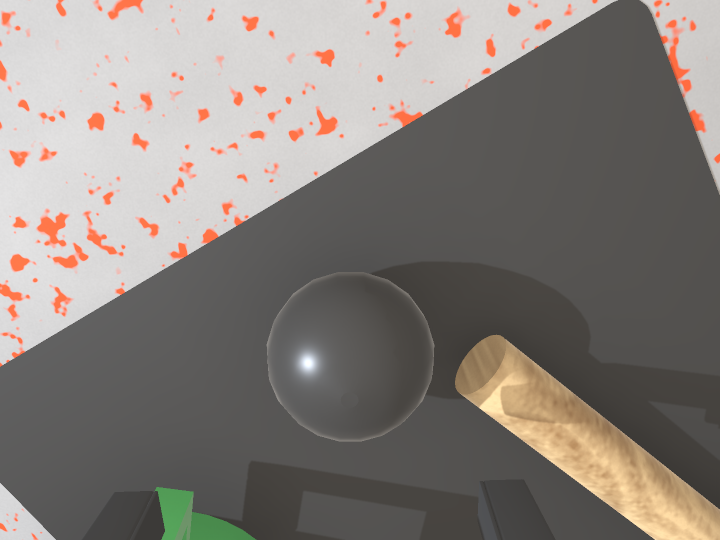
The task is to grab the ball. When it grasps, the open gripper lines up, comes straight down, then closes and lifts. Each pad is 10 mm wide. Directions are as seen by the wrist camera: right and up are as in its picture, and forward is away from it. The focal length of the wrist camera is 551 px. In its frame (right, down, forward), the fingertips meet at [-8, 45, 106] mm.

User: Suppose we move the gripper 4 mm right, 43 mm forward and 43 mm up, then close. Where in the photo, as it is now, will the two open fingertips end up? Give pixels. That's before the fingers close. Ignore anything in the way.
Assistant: [232, 283] and [457, 275]

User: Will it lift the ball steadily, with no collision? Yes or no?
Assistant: No
